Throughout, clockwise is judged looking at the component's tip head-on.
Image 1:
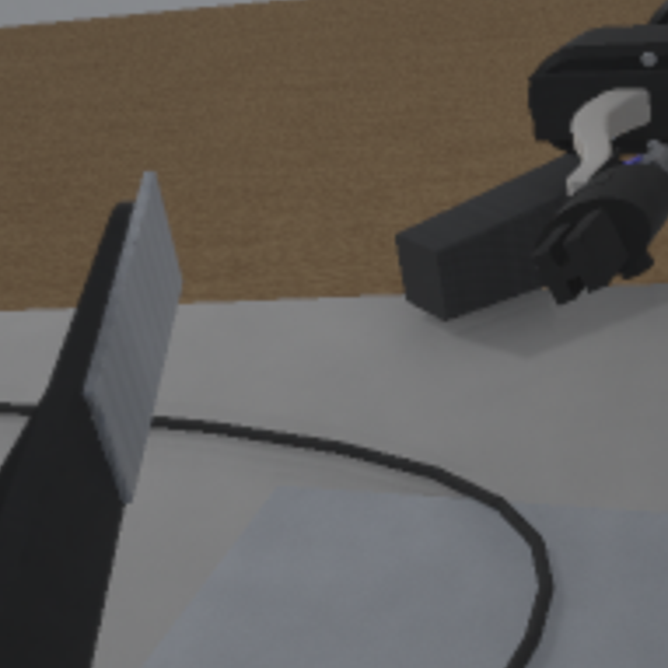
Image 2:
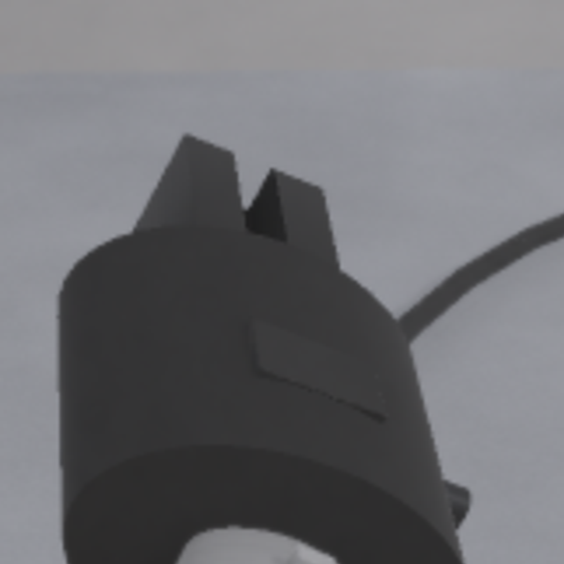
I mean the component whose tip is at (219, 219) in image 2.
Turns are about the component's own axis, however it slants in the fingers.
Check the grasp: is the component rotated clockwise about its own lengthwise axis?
no

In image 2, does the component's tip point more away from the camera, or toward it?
away
